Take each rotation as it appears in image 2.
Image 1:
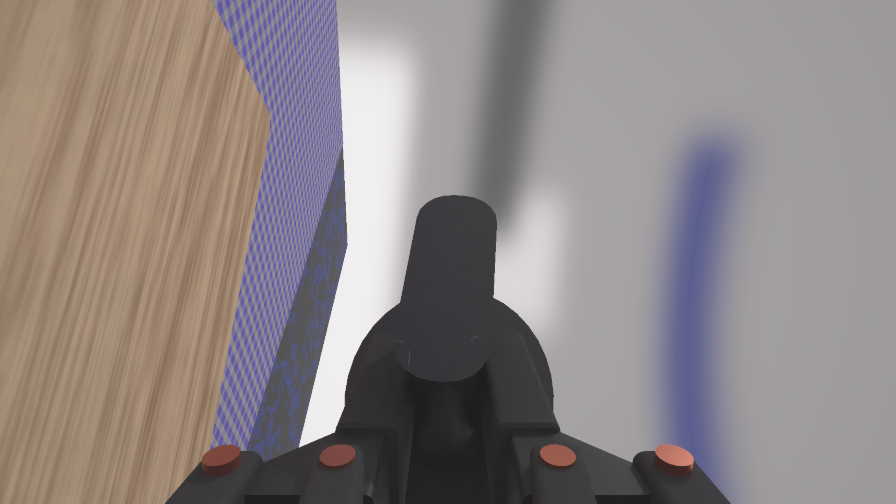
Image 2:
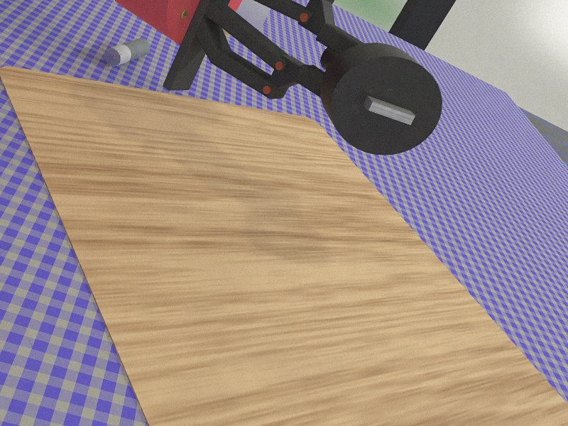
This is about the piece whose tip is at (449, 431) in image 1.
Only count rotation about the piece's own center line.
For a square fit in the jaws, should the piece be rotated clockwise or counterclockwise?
clockwise
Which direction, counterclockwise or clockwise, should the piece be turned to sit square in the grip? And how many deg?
6° clockwise
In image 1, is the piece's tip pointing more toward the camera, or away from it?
away
